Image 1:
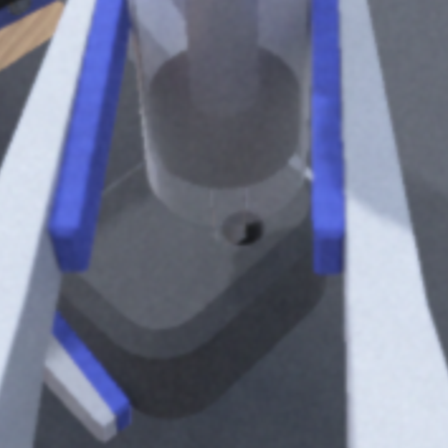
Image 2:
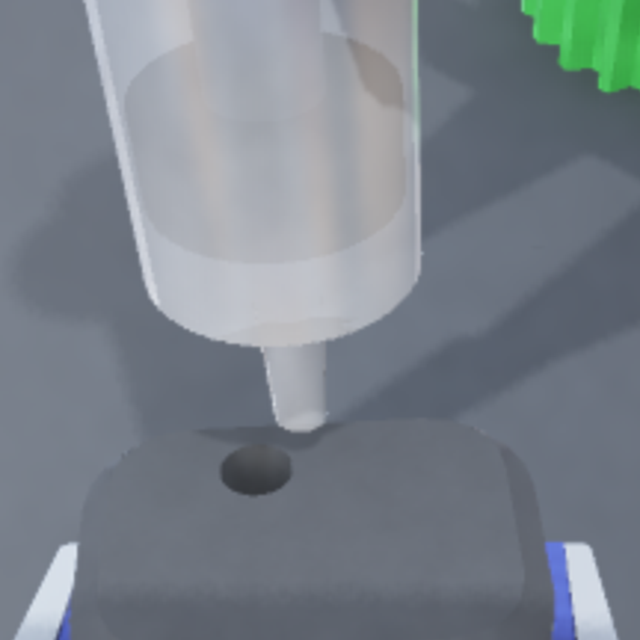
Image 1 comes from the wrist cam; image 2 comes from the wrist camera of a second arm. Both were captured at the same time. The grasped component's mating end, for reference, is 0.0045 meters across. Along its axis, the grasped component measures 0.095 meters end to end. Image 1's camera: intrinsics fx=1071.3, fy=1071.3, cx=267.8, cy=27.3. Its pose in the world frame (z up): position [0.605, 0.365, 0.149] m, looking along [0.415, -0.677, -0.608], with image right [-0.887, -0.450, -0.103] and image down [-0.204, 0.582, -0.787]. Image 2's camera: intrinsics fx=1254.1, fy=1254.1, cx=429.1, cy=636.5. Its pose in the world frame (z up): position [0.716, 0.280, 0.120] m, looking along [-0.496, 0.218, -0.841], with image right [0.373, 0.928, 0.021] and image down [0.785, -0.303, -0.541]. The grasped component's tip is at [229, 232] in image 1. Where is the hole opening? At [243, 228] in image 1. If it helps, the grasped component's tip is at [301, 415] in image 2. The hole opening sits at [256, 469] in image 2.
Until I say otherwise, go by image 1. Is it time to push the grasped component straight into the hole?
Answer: Not yet. Move the grasped component 0.17 cm right and 0.34 cm farther from the camera. Then push it straight in.
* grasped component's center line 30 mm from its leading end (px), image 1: [222, 45]
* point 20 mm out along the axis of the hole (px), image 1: [235, 115]
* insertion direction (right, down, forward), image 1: [0.03, 0.74, 0.67]
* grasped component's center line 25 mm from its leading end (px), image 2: [261, 63]
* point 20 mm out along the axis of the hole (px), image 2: [224, 224]
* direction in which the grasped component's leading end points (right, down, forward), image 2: [0.01, 0.64, 0.77]
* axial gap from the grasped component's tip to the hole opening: 0.37 cm
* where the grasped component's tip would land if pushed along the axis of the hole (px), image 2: [304, 453]
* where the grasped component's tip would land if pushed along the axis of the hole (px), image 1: [230, 251]
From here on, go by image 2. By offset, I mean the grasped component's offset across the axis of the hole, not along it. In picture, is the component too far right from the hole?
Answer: Yes
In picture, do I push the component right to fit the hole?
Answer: No
